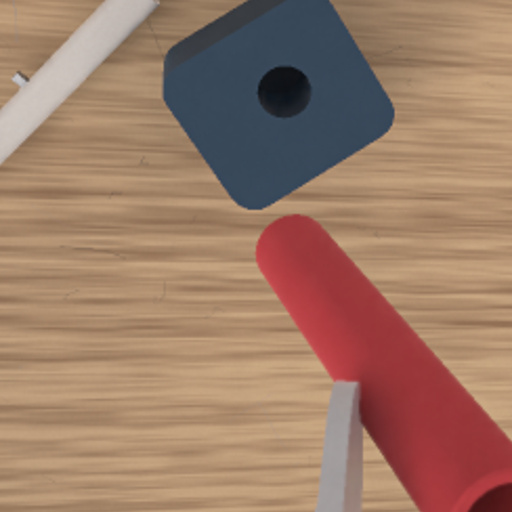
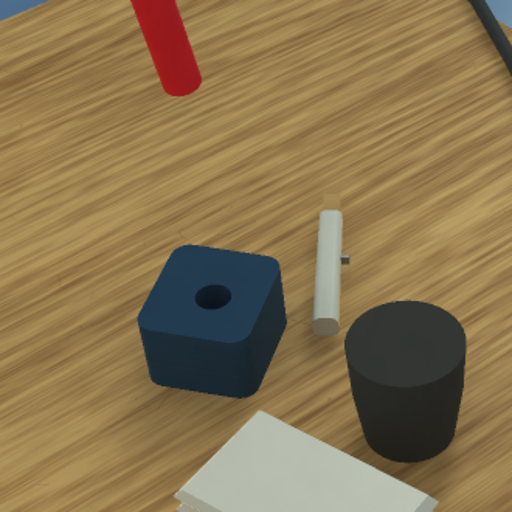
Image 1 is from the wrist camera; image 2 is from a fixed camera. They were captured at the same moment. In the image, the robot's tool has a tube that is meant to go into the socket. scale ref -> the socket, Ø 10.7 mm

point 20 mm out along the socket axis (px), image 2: (204, 245)
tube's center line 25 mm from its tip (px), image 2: (155, 8)
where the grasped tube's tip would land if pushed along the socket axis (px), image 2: (215, 279)
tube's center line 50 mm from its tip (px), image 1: (426, 424)
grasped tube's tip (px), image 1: (292, 249)
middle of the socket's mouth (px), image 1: (284, 92)

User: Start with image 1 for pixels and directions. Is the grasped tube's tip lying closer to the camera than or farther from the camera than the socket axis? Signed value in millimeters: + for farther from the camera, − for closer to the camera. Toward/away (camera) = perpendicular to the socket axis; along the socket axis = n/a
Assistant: 3.5

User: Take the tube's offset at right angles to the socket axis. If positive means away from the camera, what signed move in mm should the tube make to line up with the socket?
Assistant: -3.5 mm
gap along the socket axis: 70.2 mm
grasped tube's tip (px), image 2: (182, 82)
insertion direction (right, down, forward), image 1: [-0.23, -0.28, 0.93]
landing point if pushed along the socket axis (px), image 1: (258, 118)
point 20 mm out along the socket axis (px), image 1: (294, 118)

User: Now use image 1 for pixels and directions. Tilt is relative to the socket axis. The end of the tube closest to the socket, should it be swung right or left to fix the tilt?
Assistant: It should be swung right.

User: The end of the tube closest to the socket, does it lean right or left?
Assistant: It leans left.
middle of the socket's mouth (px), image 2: (213, 296)
